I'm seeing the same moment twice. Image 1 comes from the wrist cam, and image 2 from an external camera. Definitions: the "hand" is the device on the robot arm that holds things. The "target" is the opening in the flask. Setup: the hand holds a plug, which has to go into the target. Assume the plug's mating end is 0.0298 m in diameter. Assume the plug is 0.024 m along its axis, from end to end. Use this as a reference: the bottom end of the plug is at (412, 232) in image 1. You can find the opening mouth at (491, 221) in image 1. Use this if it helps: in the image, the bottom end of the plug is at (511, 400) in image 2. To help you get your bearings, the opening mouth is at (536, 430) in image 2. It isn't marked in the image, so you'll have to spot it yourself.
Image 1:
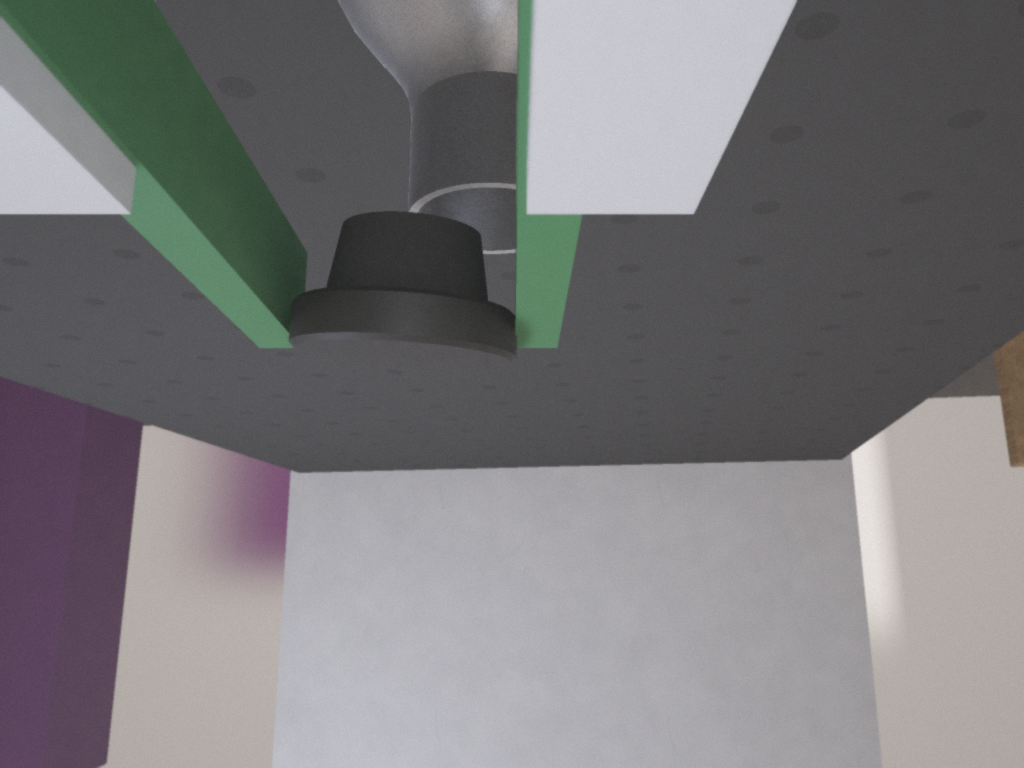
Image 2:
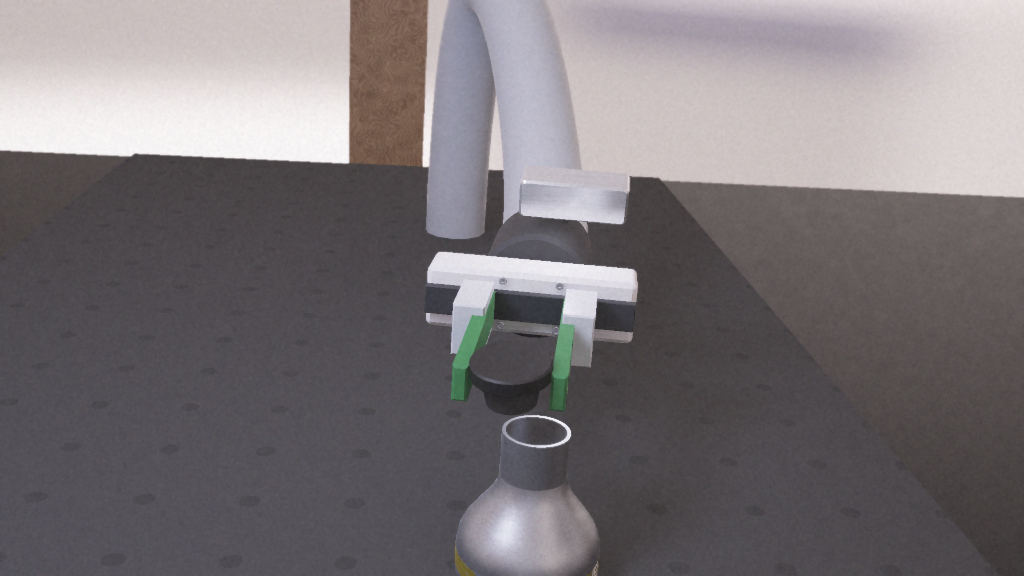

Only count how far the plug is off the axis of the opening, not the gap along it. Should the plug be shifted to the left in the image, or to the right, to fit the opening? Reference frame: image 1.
It should be shifted to the right.
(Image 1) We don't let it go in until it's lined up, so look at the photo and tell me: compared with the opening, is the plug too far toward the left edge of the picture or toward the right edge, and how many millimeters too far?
Toward the left edge, 15 mm
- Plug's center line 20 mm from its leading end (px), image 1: (405, 337)
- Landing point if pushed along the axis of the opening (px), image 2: (510, 415)
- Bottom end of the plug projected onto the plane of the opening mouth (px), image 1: (413, 191)
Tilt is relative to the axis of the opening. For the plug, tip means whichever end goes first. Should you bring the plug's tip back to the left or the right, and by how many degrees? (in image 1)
The left, 3°
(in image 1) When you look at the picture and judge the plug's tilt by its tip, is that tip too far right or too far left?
The tip is too far right.
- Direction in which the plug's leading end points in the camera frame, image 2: [0.01, 0.89, 0.45]
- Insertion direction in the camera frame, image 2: [-0.06, 0.94, 0.33]
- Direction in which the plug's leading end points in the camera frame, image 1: [0.05, -0.99, 0.10]
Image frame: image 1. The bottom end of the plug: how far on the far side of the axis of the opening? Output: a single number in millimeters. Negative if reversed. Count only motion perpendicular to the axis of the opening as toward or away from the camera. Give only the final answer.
-12
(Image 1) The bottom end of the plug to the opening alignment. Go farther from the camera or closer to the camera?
Farther
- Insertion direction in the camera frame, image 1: [0.00, -0.97, 0.24]
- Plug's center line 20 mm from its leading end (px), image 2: (511, 366)
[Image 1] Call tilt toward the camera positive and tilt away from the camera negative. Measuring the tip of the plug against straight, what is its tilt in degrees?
+8°
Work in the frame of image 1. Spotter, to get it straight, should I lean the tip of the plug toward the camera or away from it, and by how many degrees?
Away from the camera, 8°
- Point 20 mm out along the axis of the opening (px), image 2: (539, 393)
